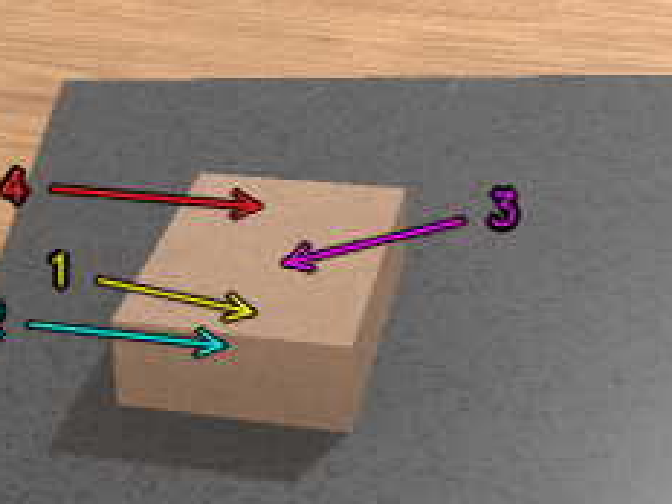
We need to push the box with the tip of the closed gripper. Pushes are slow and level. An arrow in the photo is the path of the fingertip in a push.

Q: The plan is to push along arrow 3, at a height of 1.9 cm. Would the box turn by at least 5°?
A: Yes.
